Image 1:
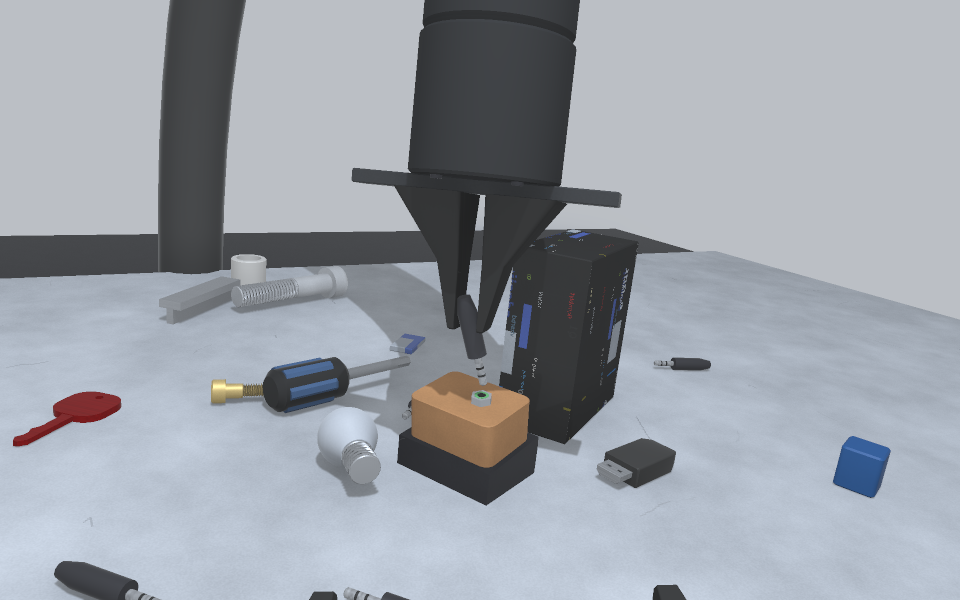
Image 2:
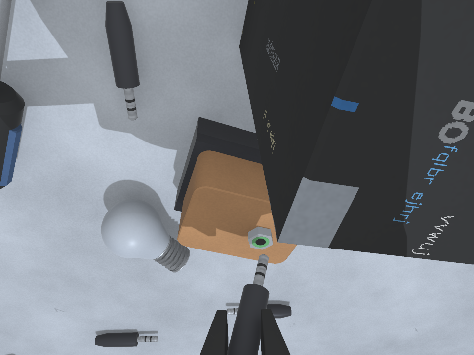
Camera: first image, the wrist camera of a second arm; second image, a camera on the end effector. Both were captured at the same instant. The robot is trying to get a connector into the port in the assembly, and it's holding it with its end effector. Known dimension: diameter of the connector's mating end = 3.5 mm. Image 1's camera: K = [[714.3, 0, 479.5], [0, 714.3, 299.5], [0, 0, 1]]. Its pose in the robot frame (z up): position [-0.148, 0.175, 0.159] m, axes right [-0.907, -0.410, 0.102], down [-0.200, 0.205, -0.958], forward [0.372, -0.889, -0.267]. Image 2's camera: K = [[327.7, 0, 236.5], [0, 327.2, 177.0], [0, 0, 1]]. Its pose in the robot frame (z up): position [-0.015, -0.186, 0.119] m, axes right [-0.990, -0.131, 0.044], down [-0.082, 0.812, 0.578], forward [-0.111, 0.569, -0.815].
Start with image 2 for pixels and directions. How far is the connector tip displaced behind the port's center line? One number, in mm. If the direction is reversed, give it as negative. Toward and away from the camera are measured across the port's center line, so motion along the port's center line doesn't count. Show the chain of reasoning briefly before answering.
Image 2: tip at x=264, y=256, port at x=260, y=241
Image 1: tip at x=483, y=384, port at x=481, y=395
Let g be the gap along the axis, d the offset away from image 2's camera, and s the offset to the right in image 2
s ≈ 0.9 mm
In image 2 it looks 5.2 mm out along the axis: 0.8 g + 0.61 d = 5.2
In image 1 it looks 4.7 mm out along the axis: 0.88 g - 0.47 d - 0.08 s = 4.7
Solving: g = 5.9 mm, d = 0.8 mm
Final answer: 0.8
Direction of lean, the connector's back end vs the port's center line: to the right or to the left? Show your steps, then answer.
Tip at x=264, y=256
30 mm back along its center line: x=245, y=340
If it were straight, that would be at x=271, y=343
The difference has a component of 25.9 px to the left
At about 3.43 px/mm, that's 25.9 / 3.43 = 7.6 mm
Its back end leans asin(7.6 / 30) = 15° that way, so its tip points to the right
Final answer: Left
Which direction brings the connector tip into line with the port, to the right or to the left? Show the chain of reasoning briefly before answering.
Tip at x=264, y=256, port at x=260, y=241
Gap along the axis ≈ 5.9 mm
Pushed straight in, it lands at x=263, y=243
Its miss has a component of 2.4 px to the right
Scale that way ≈ 2.7 px/mm
Offset = 2.4 / 2.7 = 0.9 mm
Final answer: Left
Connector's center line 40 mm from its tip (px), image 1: x=464, y=299
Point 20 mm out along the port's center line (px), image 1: x=483, y=354
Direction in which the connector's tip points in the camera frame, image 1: [0.21, 0.94, 0.28]
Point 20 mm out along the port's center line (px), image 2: x=264, y=291
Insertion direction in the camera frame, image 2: [-0.01, -0.66, 0.75]
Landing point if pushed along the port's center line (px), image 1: x=483, y=396
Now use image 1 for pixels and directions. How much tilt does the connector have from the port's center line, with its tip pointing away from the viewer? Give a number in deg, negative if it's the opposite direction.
-4
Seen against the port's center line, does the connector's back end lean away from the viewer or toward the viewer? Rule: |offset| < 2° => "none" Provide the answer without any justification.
Away
